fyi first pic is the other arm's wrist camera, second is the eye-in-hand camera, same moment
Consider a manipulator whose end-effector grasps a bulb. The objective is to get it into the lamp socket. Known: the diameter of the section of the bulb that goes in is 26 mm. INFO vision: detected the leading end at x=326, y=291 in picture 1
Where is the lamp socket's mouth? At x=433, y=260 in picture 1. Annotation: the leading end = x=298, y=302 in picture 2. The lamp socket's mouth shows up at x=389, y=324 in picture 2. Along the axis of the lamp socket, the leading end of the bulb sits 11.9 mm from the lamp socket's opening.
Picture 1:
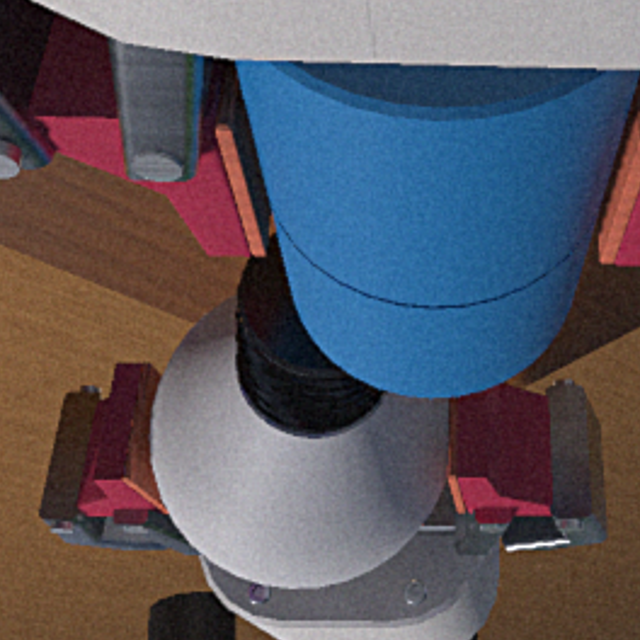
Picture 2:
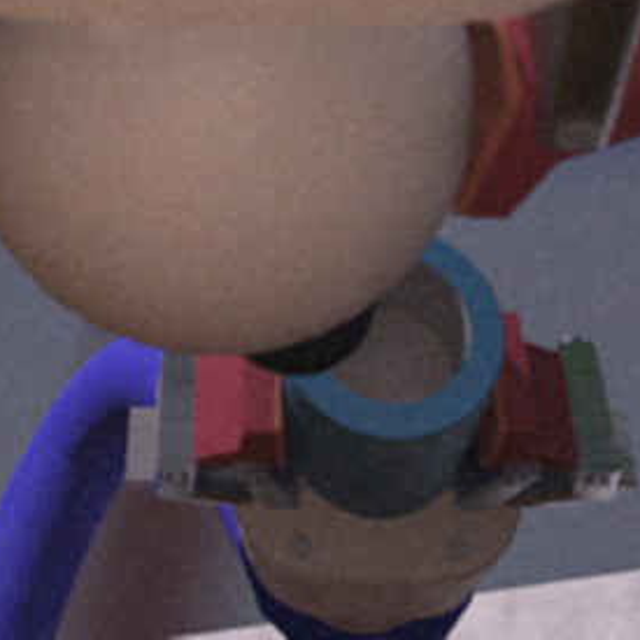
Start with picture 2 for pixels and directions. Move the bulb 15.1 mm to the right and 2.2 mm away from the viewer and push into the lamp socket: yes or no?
No. Tilt the bulb's tail end 8° to the right, pivoting on its leading end. Then make that move, and slide it straight in.
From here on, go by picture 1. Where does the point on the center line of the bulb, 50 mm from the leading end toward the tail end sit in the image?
x=308, y=409
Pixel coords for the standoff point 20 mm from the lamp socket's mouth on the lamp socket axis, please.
x=431, y=320
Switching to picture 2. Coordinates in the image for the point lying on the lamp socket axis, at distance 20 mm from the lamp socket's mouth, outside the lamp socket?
x=397, y=276
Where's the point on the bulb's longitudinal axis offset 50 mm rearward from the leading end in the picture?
x=232, y=139
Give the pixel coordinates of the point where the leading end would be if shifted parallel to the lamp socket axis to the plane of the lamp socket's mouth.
x=299, y=329
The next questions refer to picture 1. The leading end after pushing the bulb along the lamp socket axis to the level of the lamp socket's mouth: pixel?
x=319, y=253
